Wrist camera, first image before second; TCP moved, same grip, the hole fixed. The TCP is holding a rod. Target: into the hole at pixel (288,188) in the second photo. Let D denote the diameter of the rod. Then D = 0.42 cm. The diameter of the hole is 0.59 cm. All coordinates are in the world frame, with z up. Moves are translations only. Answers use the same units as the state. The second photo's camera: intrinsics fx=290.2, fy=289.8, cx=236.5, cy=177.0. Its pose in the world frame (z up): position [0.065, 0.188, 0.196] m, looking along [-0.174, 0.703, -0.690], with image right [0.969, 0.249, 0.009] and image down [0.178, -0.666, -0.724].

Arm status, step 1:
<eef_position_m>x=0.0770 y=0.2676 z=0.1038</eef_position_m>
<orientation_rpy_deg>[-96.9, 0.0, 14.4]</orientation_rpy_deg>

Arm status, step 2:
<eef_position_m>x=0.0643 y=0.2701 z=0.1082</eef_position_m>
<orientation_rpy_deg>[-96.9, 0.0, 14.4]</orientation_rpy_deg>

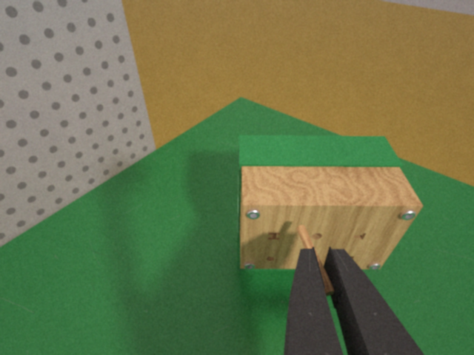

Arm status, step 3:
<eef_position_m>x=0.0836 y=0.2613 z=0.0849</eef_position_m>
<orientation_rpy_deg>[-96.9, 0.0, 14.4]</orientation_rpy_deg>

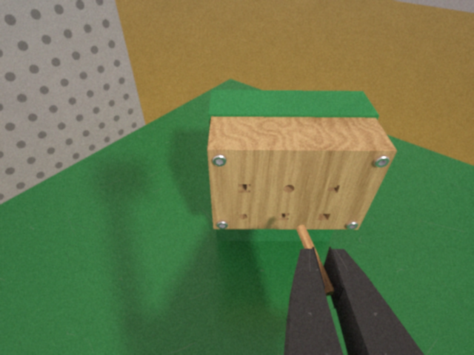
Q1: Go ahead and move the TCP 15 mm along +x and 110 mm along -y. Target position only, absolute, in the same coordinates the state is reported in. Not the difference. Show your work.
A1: Now at x=0.0836 y=0.2613 z=0.0849
Move by x=0.0150 y=-0.1100 z=0.0000
x: 0.0836 + 0.0150 = 0.0986
y: 0.2613 - 0.1100 = 0.1513
z: 0.0849 + 0.0000 = 0.0849
So: x=0.0986 y=0.1513 z=0.0849
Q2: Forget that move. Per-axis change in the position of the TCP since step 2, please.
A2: x=0.0193 y=-0.0088 z=-0.0233
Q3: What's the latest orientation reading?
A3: [-96.9, 0.0, 14.4]
